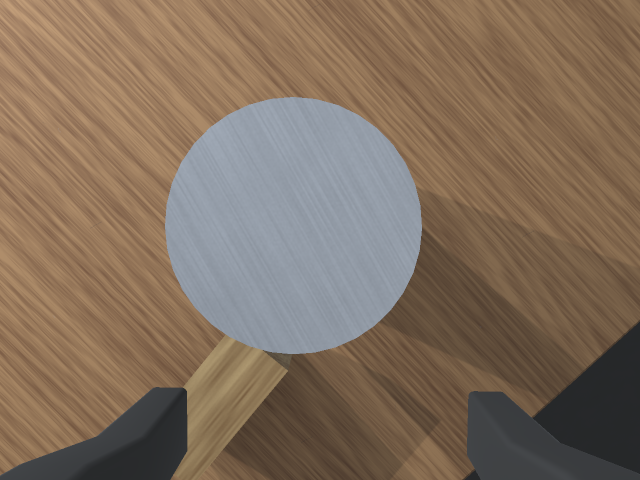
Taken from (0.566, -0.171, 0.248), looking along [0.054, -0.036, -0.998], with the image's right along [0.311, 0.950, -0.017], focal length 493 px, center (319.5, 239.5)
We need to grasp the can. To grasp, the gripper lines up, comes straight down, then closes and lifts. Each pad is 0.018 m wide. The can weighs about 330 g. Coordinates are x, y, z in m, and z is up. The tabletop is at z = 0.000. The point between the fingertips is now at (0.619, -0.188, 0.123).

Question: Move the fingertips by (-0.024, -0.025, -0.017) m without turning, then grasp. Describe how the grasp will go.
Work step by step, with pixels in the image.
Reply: Open fingertips: (97, 347) and (344, 350)
Their height above the table: 0.106 m
Way in: a finger hits the can at (349, 334).
Answer: A finger hits the can on the way in.

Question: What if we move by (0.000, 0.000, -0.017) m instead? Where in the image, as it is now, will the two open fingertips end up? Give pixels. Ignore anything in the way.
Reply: (203, 396) and (451, 400)

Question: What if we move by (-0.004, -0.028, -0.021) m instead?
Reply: (114, 406) and (353, 409)

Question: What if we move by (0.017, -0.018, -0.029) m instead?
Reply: (179, 446) and (404, 450)

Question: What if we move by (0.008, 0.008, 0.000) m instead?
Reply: (224, 441) and (504, 445)
